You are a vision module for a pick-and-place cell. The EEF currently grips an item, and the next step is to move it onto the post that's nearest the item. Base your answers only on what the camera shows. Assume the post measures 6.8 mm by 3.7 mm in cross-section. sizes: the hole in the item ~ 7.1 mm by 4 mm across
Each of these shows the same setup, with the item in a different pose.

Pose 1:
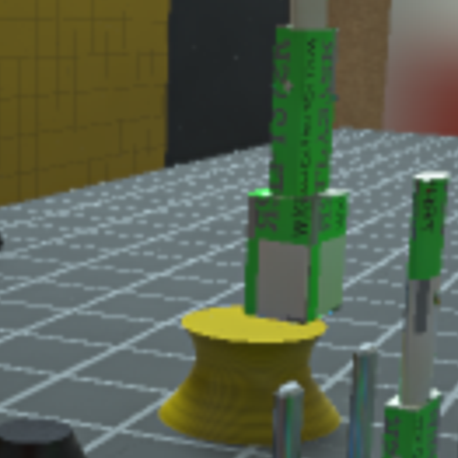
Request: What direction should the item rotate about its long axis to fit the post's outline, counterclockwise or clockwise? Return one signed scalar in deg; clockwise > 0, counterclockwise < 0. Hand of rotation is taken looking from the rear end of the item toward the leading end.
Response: 0.0
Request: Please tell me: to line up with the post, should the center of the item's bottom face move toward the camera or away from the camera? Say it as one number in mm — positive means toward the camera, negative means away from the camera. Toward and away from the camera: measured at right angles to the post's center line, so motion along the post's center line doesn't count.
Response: 0
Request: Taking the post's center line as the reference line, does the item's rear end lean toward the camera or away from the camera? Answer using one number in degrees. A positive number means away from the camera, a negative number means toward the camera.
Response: 0.0
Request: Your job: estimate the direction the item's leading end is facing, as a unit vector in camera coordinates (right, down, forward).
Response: [-0.05, 0.97, 0.25]

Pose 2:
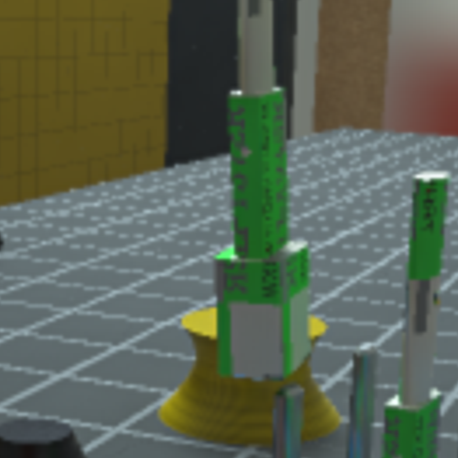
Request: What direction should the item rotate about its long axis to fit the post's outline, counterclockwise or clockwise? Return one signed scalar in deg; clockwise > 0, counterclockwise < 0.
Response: 7.1
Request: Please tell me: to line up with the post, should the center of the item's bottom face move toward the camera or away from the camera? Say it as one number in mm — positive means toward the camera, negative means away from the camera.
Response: 2
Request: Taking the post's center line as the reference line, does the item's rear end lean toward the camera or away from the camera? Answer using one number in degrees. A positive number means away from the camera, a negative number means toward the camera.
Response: -2.2
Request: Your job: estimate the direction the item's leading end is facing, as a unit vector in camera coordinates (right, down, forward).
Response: [0.02, 0.96, 0.29]

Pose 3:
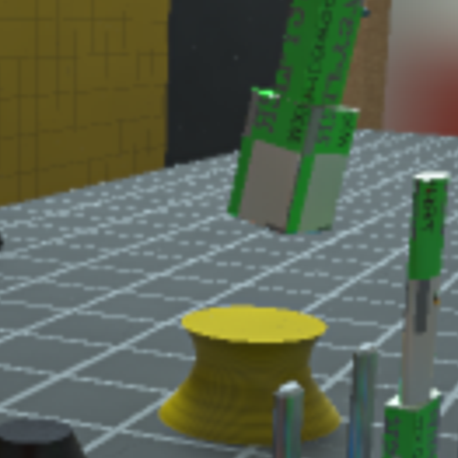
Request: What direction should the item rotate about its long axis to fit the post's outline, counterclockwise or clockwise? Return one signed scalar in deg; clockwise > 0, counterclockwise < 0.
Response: -8.2
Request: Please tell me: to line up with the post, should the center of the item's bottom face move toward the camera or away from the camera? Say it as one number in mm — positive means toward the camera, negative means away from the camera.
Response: -2
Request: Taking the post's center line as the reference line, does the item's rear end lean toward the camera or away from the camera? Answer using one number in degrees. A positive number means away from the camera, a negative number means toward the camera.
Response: -1.8
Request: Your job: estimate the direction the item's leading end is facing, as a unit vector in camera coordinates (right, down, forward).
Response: [-0.22, 0.94, 0.27]

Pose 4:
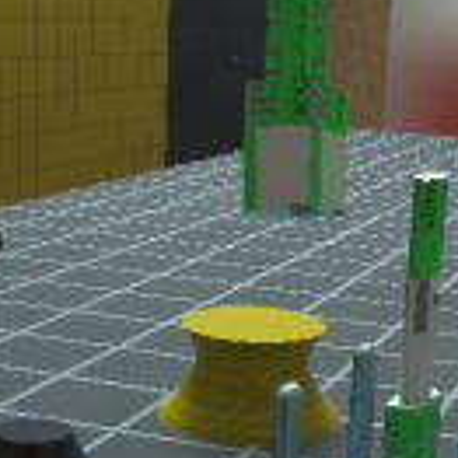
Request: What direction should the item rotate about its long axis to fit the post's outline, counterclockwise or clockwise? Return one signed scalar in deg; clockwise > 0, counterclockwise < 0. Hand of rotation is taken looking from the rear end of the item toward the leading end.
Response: 1.3
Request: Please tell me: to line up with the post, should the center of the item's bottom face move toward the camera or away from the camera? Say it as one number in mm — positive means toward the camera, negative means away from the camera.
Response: -7
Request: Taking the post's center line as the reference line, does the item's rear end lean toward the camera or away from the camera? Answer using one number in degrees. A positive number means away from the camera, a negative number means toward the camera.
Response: 12.8
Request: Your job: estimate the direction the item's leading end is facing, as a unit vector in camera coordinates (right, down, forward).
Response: [-0.02, 1.00, 0.03]
